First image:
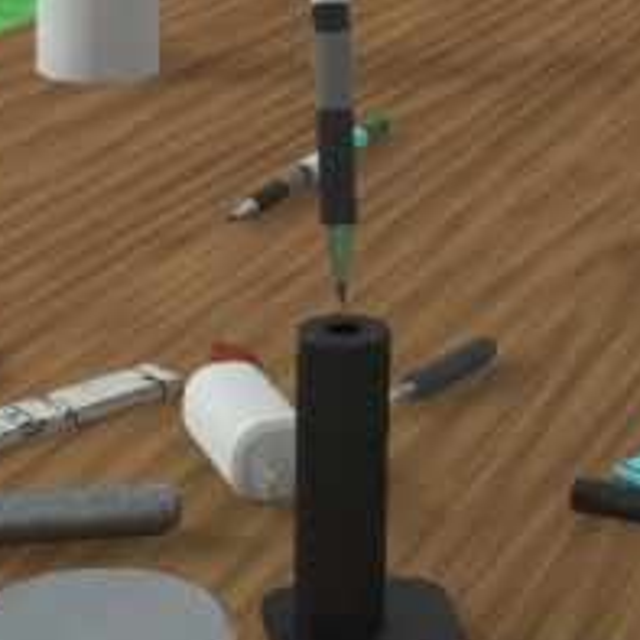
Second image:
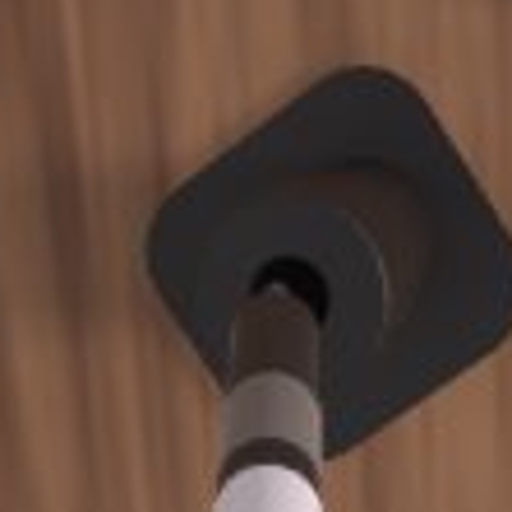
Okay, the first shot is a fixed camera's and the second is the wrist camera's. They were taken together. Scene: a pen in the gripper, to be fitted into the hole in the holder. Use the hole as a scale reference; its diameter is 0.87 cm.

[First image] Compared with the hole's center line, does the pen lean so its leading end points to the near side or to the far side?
near side
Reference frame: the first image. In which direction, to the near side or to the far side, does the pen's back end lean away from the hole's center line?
far side
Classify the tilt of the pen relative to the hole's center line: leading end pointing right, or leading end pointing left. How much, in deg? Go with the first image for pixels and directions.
right, 3°
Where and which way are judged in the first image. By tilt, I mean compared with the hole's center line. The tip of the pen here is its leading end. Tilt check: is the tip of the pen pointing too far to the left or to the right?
right
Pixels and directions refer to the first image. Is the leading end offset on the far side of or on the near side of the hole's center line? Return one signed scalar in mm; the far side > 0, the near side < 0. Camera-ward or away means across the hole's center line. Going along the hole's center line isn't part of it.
-2
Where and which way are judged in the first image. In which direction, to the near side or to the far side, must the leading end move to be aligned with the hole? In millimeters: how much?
far side, 2 mm
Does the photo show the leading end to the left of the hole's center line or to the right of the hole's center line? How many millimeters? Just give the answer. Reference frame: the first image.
left, 1 mm
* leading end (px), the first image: (341, 303)
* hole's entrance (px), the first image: (344, 328)
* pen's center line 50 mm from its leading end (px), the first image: (333, 78)
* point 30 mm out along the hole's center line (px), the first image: (346, 200)
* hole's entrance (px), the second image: (288, 299)
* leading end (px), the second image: (276, 285)
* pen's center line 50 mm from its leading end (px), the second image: (270, 445)
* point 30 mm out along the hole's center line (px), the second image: (242, 334)
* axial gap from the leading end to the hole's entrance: 7 mm
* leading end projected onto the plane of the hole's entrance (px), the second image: (285, 279)
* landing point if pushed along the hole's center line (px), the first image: (341, 331)
